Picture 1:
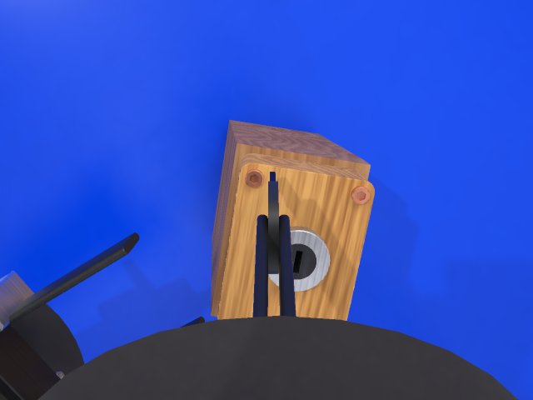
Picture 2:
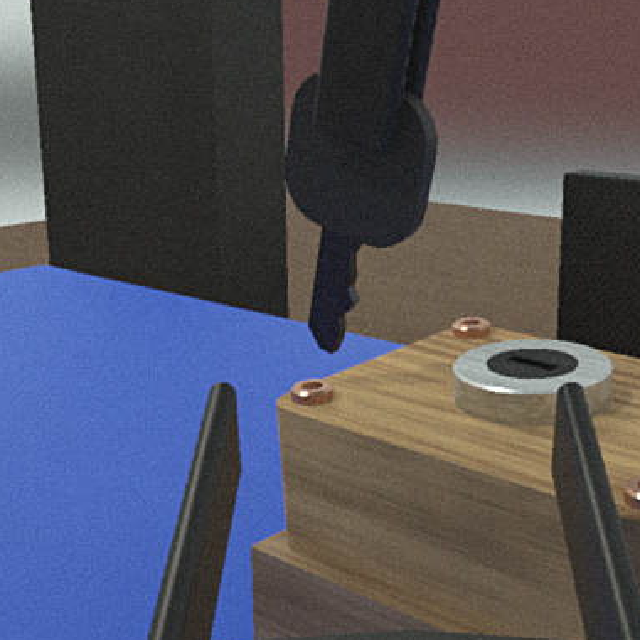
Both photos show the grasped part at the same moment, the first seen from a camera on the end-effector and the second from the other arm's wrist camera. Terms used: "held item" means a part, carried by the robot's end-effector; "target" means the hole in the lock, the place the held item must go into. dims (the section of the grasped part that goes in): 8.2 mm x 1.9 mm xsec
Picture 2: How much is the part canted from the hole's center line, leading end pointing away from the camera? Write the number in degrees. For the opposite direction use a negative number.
10
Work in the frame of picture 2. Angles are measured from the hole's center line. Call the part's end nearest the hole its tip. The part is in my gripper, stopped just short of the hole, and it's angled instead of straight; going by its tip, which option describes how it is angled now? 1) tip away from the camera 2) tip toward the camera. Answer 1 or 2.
1
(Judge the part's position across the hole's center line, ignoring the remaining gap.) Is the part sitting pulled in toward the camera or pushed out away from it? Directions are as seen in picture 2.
Pushed out away from the camera, 8.9 mm.
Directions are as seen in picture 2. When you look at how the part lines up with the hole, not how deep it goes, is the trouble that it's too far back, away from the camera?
Yes
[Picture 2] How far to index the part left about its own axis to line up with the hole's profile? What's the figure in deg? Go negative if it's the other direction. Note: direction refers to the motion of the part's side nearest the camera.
10
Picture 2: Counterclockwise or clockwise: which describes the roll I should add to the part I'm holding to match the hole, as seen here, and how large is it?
Clockwise, 10°.
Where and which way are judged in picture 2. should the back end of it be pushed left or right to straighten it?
left
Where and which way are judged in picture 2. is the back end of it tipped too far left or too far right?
right
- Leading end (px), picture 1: (272, 178)
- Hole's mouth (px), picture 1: (297, 261)
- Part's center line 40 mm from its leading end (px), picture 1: (273, 240)
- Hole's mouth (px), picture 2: (532, 363)
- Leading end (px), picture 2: (329, 349)
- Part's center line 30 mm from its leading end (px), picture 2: (355, 176)
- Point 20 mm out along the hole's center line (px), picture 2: (530, 236)
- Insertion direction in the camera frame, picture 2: [0.05, 0.95, 0.31]
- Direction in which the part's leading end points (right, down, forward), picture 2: [-0.16, 0.87, 0.47]
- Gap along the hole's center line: 0.5 mm
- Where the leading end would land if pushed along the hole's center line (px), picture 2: (329, 352)
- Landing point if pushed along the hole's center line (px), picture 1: (272, 177)
